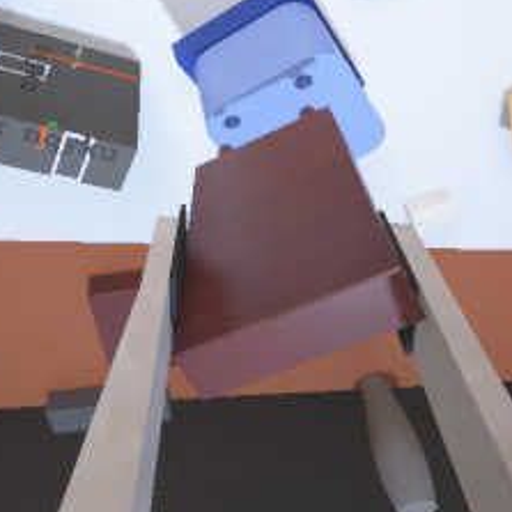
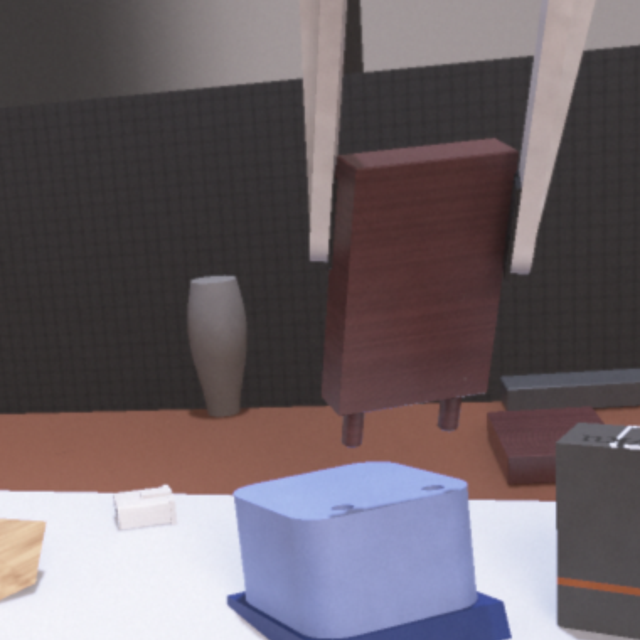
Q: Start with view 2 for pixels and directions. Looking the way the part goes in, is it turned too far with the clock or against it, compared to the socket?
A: With it
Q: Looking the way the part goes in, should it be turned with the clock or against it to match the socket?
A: Against it
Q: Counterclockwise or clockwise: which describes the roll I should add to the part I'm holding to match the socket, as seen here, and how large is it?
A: Counterclockwise, 5°.
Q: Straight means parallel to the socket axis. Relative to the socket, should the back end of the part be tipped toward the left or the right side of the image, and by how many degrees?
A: Toward the left side, 9 degrees
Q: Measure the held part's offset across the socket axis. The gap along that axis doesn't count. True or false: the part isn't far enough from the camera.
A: True
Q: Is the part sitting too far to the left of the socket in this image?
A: No
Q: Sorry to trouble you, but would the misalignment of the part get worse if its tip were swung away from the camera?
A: Yes
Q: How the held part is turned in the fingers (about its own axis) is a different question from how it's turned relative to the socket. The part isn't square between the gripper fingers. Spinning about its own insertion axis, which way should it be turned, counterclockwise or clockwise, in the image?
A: clockwise
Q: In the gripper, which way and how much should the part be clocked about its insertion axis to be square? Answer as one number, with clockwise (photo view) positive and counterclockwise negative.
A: 28°
